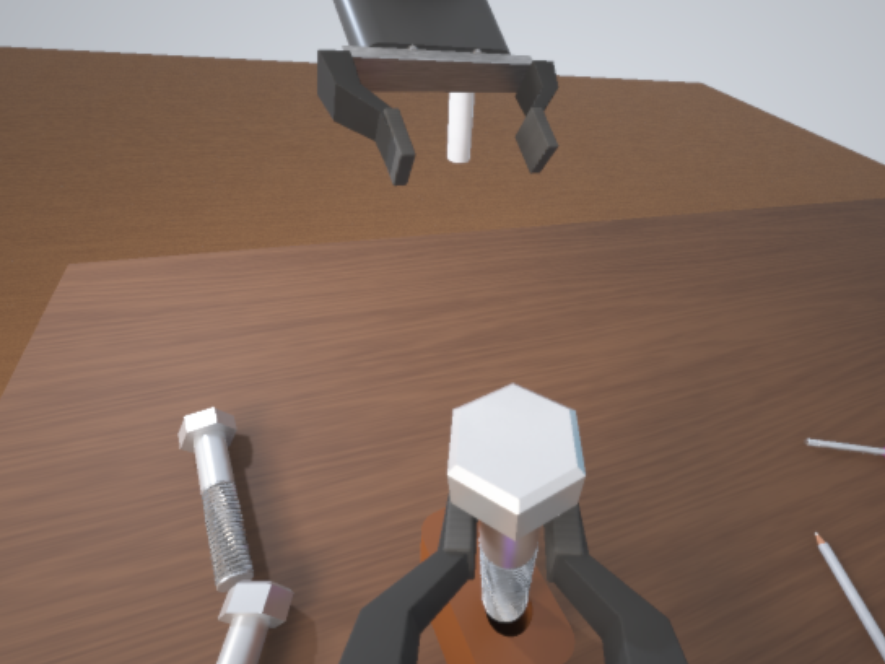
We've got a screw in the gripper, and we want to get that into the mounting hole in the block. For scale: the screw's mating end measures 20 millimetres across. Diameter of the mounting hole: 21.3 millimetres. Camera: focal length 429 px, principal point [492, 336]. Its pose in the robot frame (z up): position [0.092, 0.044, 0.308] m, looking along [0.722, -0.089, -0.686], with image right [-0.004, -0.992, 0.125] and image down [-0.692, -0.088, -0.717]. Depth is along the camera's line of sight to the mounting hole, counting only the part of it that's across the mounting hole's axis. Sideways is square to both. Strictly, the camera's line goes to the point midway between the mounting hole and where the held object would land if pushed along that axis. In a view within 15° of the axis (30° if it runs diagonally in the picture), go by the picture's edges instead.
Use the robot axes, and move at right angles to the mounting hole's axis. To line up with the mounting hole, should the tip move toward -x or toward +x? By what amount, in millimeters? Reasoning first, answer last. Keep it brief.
Move to the right ≈ 3.9 mm, along [-0.51, -0.86, 0.00]
Move away from the viewer ≈ -0.7 mm, along [0.86, -0.51, 0.00]
x: 3.9 × -0.51 + -0.7 × 0.86 = -2.6 mm
So: -x, 2.6 mm
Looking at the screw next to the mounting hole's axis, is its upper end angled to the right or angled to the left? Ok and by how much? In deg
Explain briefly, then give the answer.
Tip at [504, 596]
50 mm back along its center line: [507, 553]
If it were straight, that would be at [525, 554]
The difference has a component of 15.9 px to the left
At about 2.94 px/mm, that's 15.9 / 2.94 = 5.4 mm
Its upper end leans asin(5.4 / 50) = 6° that way, so its tip points to the right
So: Left, 6 degrees
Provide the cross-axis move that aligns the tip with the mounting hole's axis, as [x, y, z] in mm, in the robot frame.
[-2.6, -2.9, 0.0]
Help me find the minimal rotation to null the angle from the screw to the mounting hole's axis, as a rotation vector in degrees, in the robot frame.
[7, 0, 0]
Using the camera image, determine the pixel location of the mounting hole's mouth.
[509, 608]
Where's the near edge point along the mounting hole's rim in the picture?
[497, 632]
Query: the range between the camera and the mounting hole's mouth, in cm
22.6 cm
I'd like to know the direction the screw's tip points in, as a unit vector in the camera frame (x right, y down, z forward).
[0.00, 0.72, 0.69]
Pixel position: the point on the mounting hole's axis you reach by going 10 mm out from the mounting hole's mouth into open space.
[512, 601]
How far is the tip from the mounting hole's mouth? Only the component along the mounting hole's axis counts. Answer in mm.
7.5 mm
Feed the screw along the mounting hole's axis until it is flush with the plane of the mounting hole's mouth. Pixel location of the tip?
[502, 601]
